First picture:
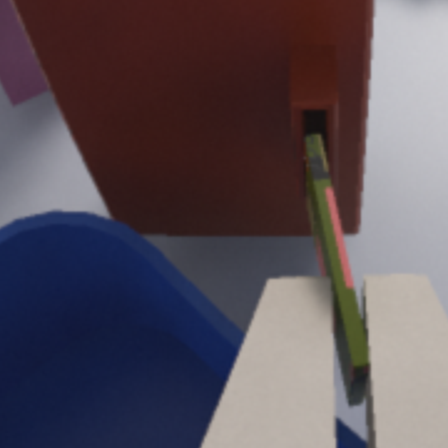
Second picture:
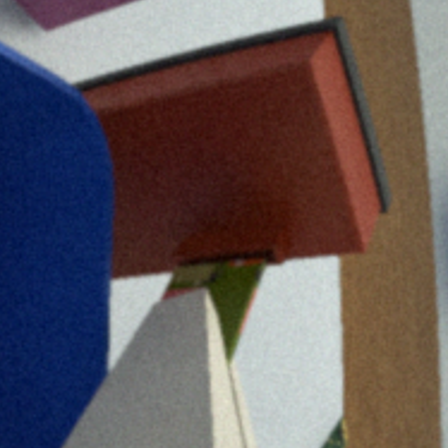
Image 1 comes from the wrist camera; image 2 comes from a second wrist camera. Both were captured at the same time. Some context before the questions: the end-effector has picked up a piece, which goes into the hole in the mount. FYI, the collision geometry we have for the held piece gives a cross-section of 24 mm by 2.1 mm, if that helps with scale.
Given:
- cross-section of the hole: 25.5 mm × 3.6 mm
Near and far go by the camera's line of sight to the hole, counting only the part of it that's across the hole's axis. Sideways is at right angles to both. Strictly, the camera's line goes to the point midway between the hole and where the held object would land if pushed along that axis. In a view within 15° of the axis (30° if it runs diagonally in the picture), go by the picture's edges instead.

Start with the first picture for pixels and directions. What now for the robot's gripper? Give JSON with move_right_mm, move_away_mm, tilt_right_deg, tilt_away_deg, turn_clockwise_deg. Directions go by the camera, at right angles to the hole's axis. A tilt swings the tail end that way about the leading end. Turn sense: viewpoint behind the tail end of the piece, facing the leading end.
{"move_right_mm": 0.4, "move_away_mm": -0.3, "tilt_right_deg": -10, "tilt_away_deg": -1, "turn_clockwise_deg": 0}
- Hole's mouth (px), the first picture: (315, 156)
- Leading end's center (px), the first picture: (313, 175)
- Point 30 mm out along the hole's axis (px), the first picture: (319, 354)
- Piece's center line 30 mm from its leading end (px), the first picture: (355, 373)
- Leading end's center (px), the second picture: (219, 266)
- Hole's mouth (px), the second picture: (225, 260)
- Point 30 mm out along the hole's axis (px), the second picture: (180, 337)
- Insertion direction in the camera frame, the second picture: [0.33, -0.63, 0.70]
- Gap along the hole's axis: 3.0 mm
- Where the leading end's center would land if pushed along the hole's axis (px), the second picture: (223, 259)
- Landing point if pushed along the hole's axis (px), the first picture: (313, 157)
